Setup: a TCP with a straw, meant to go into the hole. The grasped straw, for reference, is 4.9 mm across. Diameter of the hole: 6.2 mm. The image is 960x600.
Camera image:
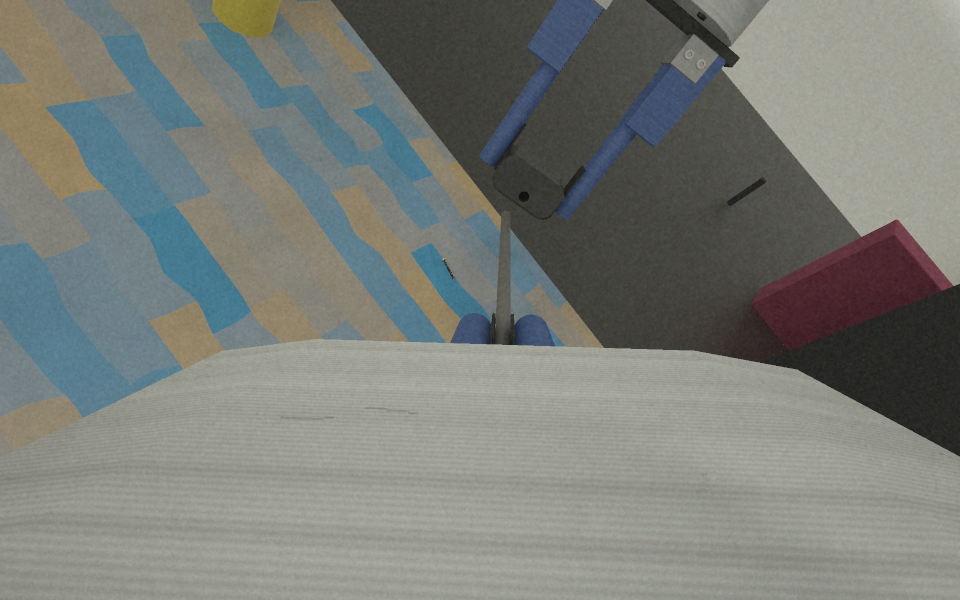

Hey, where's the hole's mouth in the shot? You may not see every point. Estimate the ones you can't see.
[523, 196]
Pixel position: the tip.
[505, 214]
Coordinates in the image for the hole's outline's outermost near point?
[524, 191]
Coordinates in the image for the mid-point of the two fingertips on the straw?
[502, 335]
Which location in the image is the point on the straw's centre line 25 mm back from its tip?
[505, 230]
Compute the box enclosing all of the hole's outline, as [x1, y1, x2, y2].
[518, 191, 529, 201]
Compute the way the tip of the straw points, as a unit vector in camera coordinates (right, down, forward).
[0.05, -0.45, 0.89]
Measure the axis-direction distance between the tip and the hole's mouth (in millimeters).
25.1
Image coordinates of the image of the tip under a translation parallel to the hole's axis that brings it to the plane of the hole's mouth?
[508, 201]
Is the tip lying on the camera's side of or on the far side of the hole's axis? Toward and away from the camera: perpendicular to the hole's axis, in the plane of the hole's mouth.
Far side
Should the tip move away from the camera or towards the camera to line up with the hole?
Towards
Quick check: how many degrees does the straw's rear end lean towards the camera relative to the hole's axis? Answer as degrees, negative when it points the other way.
0
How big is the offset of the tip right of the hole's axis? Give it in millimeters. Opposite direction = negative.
-8.6
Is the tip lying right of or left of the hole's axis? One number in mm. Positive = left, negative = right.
8.6
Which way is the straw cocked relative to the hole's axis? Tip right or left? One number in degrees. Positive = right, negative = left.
-3
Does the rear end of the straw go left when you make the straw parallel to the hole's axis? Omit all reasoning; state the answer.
Yes
